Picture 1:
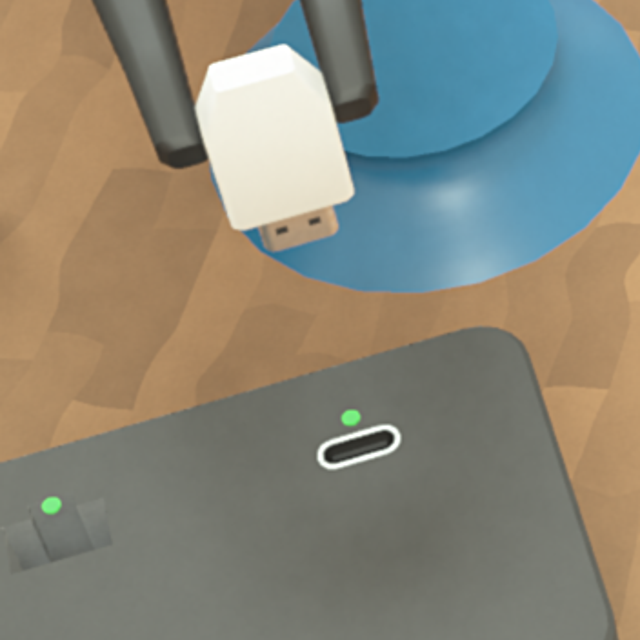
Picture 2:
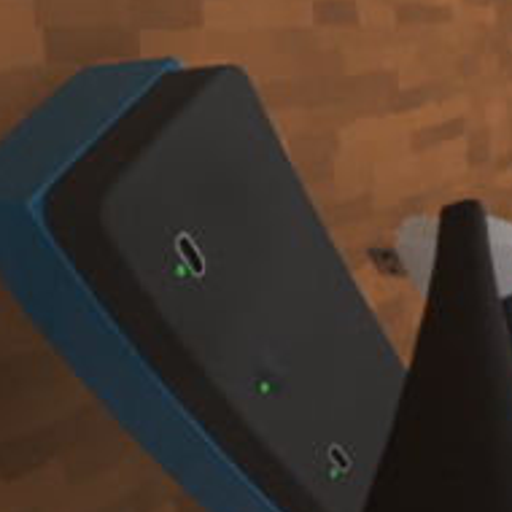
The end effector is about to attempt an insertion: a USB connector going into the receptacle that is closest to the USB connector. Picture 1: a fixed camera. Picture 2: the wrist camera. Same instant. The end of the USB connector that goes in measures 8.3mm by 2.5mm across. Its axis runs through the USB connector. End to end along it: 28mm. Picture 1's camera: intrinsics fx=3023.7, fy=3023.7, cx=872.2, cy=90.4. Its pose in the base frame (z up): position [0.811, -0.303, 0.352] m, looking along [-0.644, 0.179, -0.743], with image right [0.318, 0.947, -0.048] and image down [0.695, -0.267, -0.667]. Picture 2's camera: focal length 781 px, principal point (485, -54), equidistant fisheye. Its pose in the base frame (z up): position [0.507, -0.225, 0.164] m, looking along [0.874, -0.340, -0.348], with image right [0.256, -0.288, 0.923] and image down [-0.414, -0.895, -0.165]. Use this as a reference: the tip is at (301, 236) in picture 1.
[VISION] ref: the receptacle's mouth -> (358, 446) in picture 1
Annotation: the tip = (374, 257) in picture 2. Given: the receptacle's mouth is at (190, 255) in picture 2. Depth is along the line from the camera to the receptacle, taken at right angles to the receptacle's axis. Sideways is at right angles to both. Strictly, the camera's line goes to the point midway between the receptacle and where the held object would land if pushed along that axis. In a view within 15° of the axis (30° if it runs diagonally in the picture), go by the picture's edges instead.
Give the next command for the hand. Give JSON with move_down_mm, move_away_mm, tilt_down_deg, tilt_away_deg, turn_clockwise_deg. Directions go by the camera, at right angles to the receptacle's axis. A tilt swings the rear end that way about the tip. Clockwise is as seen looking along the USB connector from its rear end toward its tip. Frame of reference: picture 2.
{"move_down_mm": 1.4, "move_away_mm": -0.4, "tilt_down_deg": 0, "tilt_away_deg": 0, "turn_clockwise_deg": 0}

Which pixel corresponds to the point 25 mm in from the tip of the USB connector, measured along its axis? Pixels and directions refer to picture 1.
(256, 85)

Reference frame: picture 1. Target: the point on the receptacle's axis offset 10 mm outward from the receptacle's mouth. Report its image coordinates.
(344, 397)

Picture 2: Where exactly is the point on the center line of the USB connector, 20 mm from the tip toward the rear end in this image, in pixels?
(485, 257)

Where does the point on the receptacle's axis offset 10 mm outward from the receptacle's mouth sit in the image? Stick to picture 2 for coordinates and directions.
(229, 258)

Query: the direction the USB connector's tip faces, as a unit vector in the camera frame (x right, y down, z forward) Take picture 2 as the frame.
[-0.92, 0.16, 0.35]

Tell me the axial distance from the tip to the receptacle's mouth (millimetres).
41.4 mm

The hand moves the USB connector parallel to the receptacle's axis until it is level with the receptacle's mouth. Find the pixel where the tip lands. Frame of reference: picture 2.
(192, 248)

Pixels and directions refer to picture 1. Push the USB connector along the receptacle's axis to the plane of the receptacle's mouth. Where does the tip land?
(366, 453)
